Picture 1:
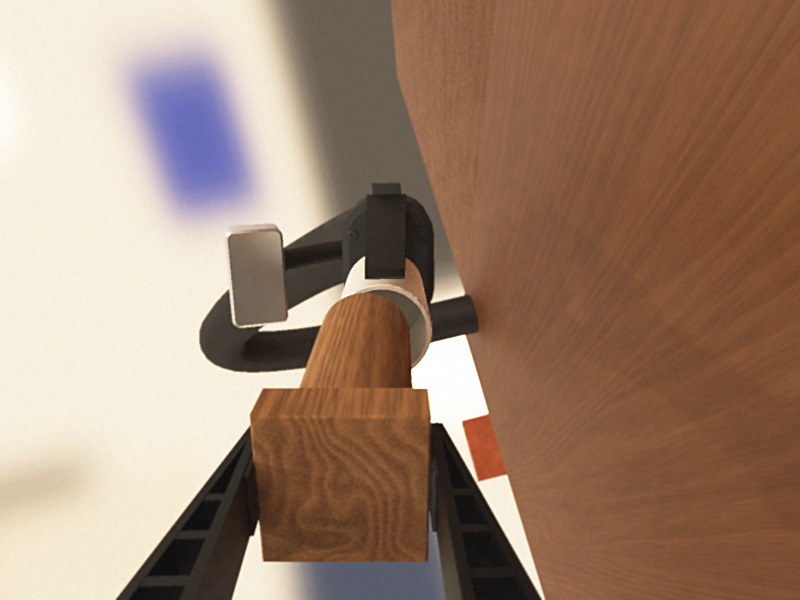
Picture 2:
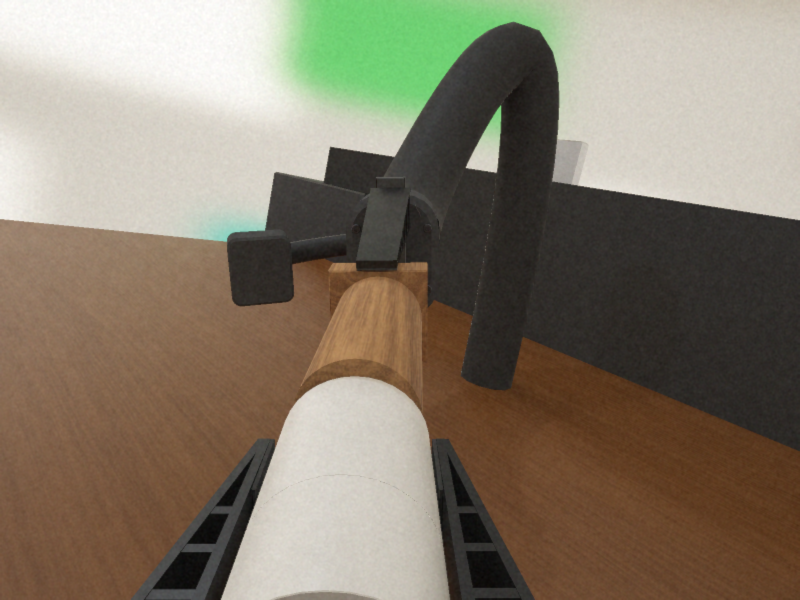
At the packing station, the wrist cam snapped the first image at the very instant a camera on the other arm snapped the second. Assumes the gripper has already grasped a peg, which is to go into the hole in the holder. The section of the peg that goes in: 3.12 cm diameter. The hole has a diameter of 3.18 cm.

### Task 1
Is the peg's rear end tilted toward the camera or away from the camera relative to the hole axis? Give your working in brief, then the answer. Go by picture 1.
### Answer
If it were straight, the peg would be seen about 19° from end-on
It's seen about 22° from end-on
Its rear end leans 22 - 19 = 3° away from the camera, so its tip points toward the camera
Final answer: away

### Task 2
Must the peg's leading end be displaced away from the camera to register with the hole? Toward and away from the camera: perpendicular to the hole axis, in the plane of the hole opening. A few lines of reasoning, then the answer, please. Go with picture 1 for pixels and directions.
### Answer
Picture 1: tip at (365, 335), hole at (382, 333)
Picture 2: tip at (357, 419), hole at (355, 443)
Let g be the gap along the axis, d the offset away from picture 1's camera, and s the offset to the right in picture 1
s ≈ -5.8 mm
In picture 1 it looks 1.1 mm out along the axis: 0.32 g + 0.95 d + 0.04 s = 1.1
In picture 2 it looks 5.5 mm out along the axis: 0.51 g + 0.2 d - 0.83 s = 5.5
Solving: g = 0.9 mm, d = 1.1 mm
Final answer: no

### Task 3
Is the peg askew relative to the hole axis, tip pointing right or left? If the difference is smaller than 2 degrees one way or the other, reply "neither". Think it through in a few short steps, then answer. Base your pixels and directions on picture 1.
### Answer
Tip at (365, 335)
50 mm back along its center line: (355, 404)
If it were straight, that would be at (356, 395)
The difference has a component of 0.2 px left
At about 3.76 px/mm, that's 0.2 / 3.76 = 0.1 mm
Its rear end leans asin(0.1 / 50) = 0° that way
Final answer: neither
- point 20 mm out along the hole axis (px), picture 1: (381, 353)
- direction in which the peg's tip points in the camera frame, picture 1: [-0.01, -0.31, 0.95]
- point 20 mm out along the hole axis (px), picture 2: (360, 404)
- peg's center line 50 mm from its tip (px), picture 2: (373, 342)
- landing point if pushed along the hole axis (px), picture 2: (357, 421)
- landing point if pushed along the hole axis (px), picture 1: (365, 334)

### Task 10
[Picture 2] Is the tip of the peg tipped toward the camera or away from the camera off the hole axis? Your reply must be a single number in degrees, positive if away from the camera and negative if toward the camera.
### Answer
1

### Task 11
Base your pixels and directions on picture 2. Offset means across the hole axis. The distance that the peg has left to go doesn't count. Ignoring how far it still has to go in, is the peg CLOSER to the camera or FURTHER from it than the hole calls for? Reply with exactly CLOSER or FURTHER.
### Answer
CLOSER

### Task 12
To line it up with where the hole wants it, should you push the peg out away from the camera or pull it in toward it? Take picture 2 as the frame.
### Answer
Push out

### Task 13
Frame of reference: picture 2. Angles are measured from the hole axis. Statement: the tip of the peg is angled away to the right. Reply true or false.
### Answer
false

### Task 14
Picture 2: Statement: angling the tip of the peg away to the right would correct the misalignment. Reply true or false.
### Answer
true
